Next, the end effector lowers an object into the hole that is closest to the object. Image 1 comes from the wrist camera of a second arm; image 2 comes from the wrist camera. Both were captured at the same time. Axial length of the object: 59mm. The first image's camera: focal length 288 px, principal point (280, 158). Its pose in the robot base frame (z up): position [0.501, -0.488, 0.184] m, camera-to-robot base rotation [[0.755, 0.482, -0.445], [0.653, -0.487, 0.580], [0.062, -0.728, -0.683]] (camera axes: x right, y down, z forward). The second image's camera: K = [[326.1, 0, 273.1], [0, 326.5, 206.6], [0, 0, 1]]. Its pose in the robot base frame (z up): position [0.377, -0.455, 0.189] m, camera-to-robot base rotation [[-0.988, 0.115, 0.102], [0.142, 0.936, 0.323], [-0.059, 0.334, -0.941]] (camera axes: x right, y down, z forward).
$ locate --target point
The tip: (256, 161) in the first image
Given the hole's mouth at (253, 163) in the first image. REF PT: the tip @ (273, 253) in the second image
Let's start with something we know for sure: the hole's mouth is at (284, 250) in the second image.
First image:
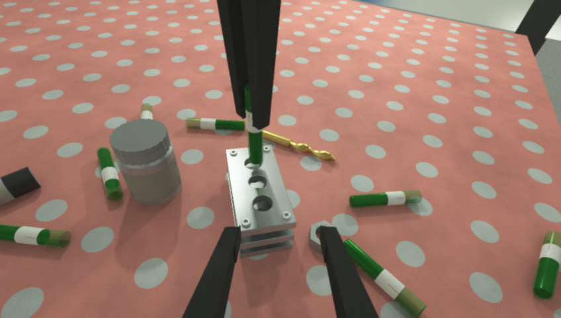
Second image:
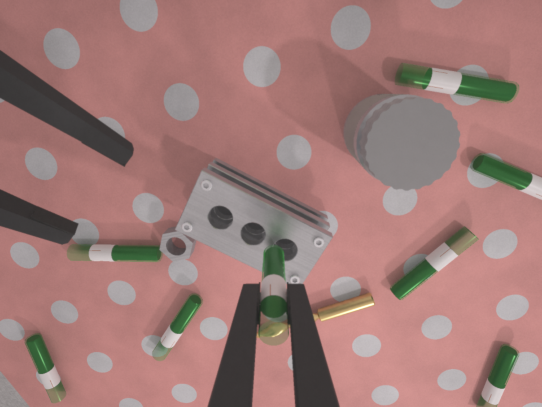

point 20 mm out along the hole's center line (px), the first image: (253, 142)
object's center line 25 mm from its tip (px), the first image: (255, 133)
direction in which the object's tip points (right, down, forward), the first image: [-0.03, 0.76, 0.65]
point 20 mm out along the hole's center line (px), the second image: (283, 269)
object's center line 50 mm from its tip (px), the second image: (273, 316)
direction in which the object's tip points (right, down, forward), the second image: [0.00, -0.34, 0.94]
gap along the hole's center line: 6.3 mm
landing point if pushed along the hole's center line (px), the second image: (274, 247)
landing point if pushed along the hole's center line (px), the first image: (256, 168)

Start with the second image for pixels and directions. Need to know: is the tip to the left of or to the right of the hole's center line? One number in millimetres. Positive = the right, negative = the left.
-5.7

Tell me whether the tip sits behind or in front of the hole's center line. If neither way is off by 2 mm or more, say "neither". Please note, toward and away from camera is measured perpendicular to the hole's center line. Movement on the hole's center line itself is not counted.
neither

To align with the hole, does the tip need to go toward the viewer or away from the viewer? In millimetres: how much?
away, 0.9 mm

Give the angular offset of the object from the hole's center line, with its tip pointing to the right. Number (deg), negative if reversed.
-3.4

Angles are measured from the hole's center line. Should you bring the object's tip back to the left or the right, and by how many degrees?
The right, 3.4°

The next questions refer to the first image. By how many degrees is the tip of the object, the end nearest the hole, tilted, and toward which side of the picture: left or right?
1.9° to the right

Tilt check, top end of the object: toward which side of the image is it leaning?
Left
